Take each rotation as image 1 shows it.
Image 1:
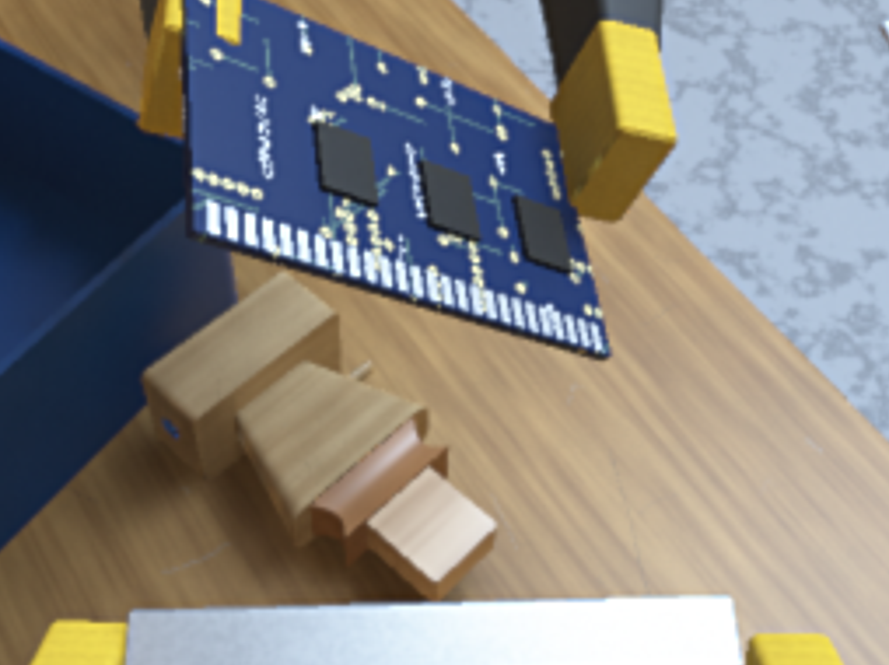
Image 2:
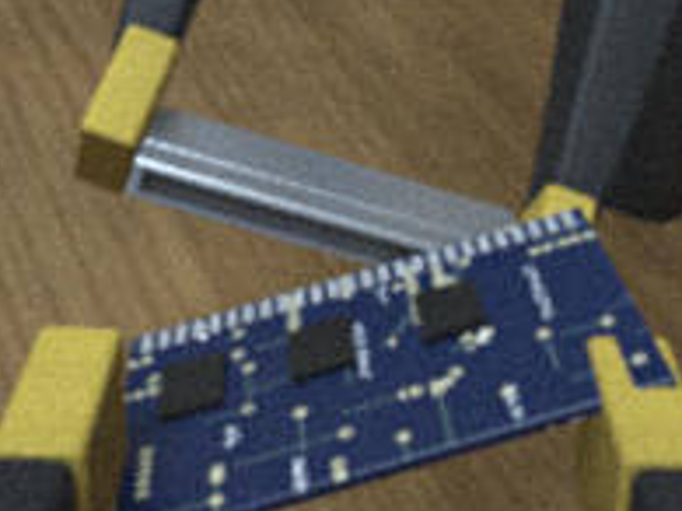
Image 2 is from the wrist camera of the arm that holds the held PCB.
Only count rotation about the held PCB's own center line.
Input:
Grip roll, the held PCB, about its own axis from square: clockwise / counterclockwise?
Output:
Clockwise
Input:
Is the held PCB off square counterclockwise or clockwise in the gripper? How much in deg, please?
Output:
17.0° clockwise
